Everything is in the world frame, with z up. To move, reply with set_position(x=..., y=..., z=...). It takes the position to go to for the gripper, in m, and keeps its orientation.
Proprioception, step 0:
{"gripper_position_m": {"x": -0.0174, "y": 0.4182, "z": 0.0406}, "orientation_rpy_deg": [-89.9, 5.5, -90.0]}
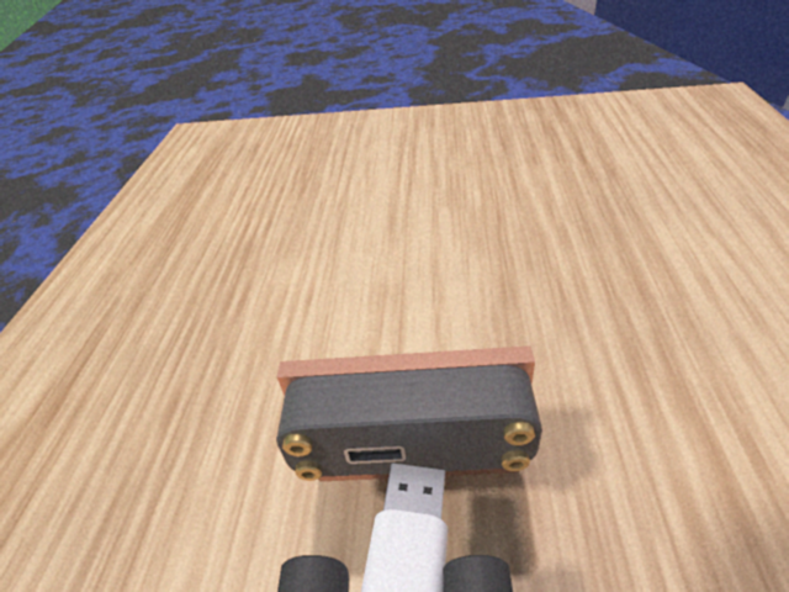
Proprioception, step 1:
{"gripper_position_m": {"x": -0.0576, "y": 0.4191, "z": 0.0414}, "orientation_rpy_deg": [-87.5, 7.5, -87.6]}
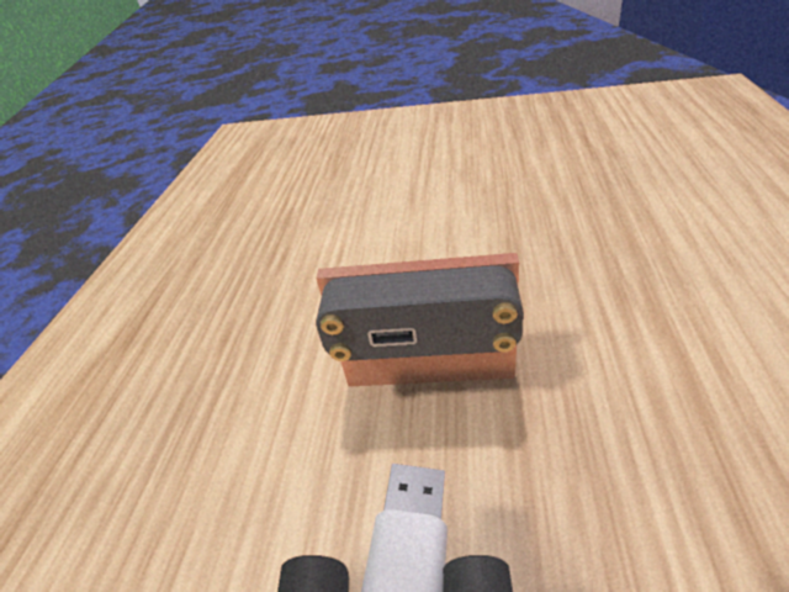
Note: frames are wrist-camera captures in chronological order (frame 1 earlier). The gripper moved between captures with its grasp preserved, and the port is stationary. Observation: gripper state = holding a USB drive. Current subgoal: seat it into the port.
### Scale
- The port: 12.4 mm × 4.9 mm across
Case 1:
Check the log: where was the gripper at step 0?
{"x": -0.0174, "y": 0.4182, "z": 0.0406}
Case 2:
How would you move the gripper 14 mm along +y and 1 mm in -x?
set_position(x=-0.0586, y=0.4331, z=0.0414)
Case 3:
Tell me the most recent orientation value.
[-87.5, 7.5, -87.6]
